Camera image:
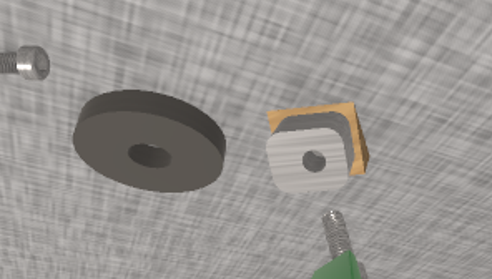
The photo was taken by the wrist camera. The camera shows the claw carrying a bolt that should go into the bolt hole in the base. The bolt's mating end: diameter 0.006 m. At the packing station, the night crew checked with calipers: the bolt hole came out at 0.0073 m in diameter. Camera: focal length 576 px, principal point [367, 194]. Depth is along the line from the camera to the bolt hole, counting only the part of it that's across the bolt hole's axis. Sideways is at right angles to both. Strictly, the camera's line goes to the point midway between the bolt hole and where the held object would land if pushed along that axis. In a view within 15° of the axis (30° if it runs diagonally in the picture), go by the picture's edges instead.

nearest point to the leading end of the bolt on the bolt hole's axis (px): [299, 192]
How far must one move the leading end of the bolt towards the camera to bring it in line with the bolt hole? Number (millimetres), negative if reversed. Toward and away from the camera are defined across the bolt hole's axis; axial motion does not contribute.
3
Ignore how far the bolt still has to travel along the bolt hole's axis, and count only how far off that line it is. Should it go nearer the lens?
Yes
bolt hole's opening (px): [314, 161]
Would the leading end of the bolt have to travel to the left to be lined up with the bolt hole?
yes
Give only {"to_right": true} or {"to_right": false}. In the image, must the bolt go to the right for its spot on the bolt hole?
{"to_right": false}
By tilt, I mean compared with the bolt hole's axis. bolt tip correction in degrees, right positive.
27.7
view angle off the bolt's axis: 54.4 degrees
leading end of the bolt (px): [332, 216]
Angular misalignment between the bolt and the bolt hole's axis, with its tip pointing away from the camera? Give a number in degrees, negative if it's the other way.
-17.3
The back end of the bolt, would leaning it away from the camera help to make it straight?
No
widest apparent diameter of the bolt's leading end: 21 px
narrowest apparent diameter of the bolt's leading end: 12 px
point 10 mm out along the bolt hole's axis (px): [307, 175]
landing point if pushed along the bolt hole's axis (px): [342, 183]
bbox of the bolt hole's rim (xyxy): [302, 150, 325, 172]
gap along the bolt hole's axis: 21 mm
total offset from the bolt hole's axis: 11 mm
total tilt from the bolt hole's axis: 32.3 degrees
